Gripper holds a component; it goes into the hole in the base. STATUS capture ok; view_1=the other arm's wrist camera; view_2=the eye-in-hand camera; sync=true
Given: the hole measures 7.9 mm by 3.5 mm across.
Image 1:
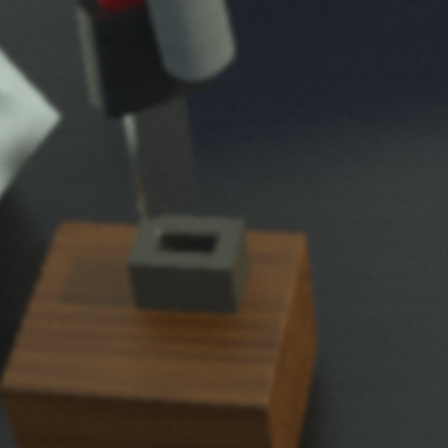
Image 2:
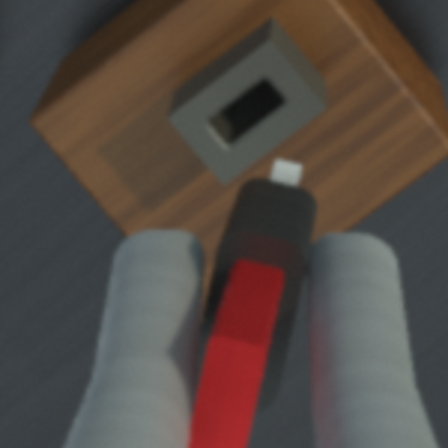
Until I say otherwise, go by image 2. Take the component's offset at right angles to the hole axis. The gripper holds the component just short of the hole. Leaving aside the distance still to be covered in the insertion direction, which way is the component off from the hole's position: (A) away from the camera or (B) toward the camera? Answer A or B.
A
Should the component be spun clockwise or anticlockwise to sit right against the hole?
clockwise
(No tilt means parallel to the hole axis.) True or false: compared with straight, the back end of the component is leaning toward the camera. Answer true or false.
true
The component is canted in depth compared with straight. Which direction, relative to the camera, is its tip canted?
Away from the camera
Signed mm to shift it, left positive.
4.4 mm
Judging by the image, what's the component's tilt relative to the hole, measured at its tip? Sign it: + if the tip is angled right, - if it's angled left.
4.0°
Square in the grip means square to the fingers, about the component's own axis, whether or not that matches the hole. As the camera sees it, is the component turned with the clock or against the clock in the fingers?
with
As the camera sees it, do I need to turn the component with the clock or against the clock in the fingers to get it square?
against
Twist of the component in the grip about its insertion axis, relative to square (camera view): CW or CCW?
CW
